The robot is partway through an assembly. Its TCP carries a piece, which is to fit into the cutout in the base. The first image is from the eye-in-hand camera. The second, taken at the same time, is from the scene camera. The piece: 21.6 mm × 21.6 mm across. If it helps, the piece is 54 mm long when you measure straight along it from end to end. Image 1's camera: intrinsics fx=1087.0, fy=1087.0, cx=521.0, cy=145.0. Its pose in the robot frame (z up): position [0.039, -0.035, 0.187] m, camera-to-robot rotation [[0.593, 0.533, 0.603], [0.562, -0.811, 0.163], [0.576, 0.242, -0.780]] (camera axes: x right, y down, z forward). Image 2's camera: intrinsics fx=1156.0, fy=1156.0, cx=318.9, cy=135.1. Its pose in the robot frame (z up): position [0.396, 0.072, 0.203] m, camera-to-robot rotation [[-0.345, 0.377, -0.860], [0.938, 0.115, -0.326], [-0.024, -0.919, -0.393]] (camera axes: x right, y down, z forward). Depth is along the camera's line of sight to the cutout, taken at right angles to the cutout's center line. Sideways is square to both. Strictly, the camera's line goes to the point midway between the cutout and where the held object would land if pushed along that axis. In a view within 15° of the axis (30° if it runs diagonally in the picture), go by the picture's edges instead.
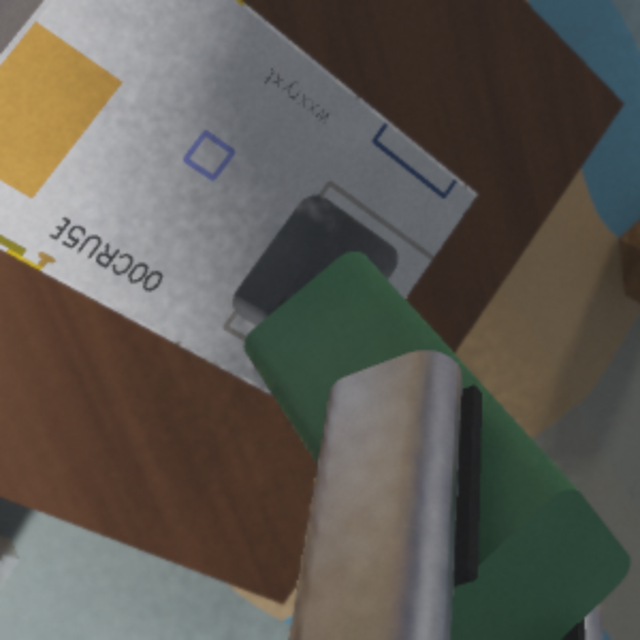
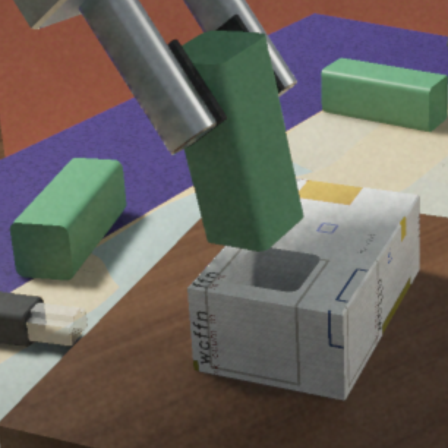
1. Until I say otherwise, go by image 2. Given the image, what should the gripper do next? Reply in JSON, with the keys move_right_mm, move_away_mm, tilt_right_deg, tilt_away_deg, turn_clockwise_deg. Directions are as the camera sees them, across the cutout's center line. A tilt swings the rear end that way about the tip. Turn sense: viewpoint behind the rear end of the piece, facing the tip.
{"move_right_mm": 4.5, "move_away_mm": -1.9, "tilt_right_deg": 9, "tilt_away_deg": 0, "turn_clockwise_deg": -13}
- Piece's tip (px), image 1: (334, 335)
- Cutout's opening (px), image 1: (319, 279)
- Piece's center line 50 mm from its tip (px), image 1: (512, 566)
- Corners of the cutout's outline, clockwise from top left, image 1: (311, 187), (405, 255), (326, 367), (223, 307)
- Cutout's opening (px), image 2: (273, 268)
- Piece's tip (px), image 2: (255, 227)
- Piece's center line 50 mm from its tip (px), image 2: (217, 62)
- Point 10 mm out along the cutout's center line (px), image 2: (272, 236)
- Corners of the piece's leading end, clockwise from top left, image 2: (202, 241), (247, 204), (308, 214), (264, 252)
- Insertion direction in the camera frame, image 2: [0.02, 0.92, 0.39]
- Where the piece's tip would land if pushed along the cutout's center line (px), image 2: (257, 265)
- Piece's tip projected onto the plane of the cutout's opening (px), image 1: (300, 306)
